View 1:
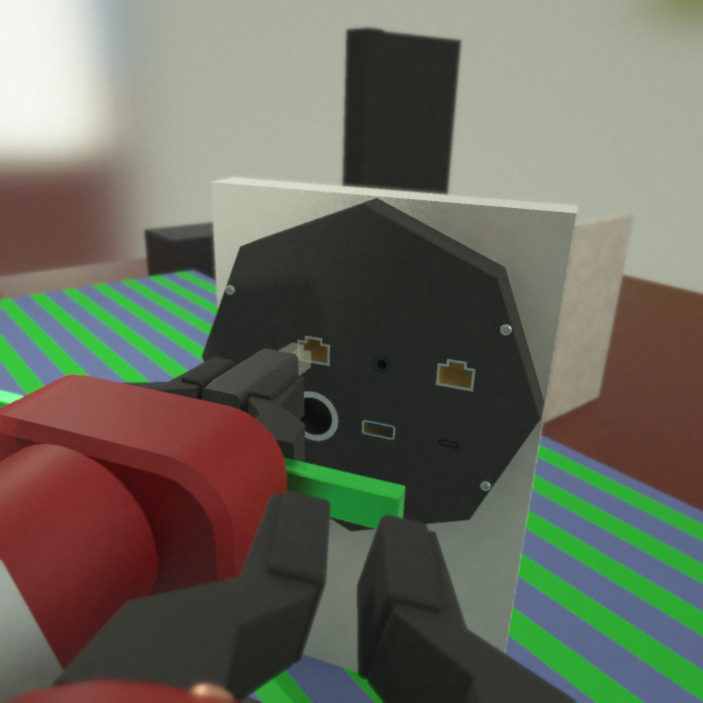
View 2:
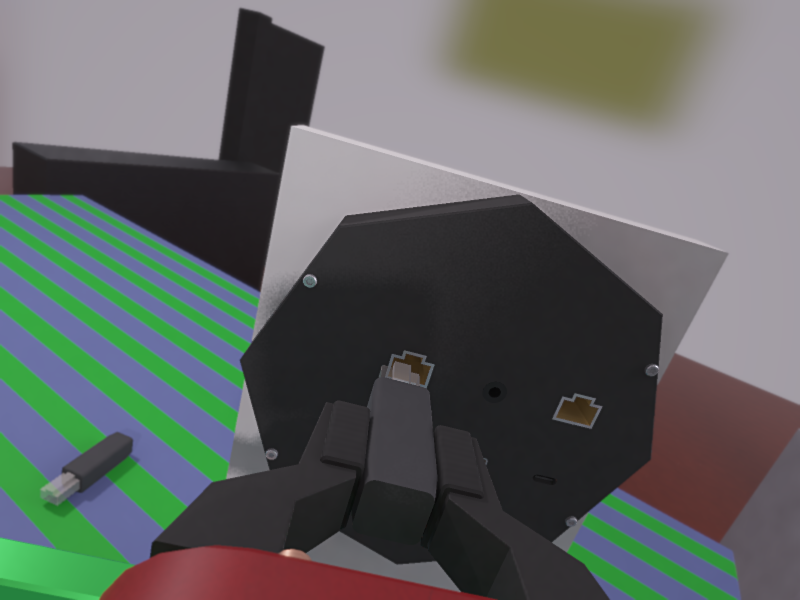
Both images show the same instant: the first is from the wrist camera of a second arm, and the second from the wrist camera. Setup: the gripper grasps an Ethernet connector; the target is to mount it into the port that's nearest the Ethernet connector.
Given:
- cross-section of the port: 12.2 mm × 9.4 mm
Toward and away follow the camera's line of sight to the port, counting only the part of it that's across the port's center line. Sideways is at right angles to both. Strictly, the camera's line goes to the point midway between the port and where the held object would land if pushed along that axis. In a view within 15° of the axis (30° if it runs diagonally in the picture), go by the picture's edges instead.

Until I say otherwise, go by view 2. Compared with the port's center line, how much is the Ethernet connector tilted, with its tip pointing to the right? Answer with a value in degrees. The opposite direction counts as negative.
0
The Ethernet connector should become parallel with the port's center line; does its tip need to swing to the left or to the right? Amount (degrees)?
0 deg
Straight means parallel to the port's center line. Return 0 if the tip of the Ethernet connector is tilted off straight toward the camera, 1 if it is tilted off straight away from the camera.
1
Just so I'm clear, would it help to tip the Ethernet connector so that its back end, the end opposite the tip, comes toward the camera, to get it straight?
No
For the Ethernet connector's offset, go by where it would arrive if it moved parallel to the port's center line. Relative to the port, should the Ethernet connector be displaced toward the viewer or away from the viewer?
Away from the viewer
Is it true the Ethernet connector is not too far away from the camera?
Yes
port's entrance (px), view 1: (313, 352)
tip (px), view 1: (297, 356)
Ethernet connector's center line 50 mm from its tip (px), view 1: (230, 404)
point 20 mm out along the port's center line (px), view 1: (292, 371)
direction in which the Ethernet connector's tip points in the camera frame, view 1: [0.36, -0.30, 0.88]
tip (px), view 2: (397, 378)
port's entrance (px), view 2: (409, 371)
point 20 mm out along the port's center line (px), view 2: (410, 406)
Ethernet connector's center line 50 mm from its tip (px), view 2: (393, 493)
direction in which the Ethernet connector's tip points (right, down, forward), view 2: [0.01, -0.31, 0.95]
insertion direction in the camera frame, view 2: [0.00, -0.36, 0.93]
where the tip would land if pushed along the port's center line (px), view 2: (398, 367)
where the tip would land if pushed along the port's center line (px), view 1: (304, 350)
